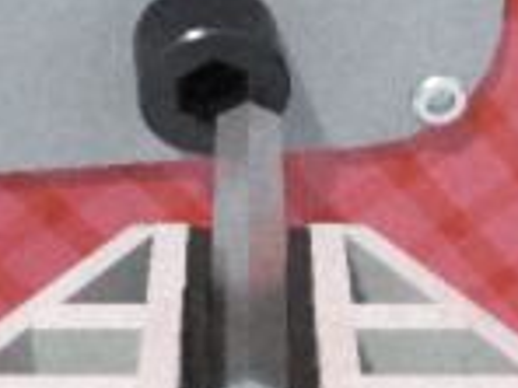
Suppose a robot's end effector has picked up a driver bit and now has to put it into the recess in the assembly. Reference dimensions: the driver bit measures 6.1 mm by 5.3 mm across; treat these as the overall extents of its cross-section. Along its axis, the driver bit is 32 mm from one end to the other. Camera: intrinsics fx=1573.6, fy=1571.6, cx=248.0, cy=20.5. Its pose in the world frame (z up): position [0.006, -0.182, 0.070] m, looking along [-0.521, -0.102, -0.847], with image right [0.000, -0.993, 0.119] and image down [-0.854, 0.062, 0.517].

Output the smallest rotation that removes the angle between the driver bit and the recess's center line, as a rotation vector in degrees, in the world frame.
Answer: [7, 0, 0]
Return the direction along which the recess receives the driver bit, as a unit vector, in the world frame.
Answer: [0.00, 0.00, -1.00]
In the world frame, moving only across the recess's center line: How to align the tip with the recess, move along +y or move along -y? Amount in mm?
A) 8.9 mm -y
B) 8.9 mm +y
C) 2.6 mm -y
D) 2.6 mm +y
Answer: D
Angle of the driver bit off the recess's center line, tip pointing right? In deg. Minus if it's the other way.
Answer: 7
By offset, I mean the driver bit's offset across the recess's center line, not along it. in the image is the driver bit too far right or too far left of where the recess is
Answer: too far right
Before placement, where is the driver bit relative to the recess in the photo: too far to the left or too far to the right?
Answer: It's too far to the right.
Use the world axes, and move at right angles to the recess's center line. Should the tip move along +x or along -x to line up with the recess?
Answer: +x
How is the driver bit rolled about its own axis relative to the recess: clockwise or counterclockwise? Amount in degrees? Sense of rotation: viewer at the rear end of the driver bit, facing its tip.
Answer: 0 degrees
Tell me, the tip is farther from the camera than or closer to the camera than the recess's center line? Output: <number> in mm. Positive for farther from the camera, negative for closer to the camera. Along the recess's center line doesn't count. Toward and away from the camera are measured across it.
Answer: 2.8
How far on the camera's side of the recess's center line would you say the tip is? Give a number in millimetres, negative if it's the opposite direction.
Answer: -2.8
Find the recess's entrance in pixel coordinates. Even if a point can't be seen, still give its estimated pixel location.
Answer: (215,95)
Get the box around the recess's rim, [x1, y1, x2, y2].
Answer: [180, 64, 249, 126]
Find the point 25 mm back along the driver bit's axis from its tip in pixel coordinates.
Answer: (248,335)
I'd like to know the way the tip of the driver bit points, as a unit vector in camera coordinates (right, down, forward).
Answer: [0.00, -0.51, 0.86]
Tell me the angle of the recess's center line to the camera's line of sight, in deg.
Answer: 34 degrees
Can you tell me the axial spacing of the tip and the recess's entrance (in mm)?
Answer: 1.8 mm
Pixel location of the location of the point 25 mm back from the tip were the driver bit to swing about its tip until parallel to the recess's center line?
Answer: (291,335)
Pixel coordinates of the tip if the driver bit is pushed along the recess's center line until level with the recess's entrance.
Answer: (246,117)
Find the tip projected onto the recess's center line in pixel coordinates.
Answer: (217,107)
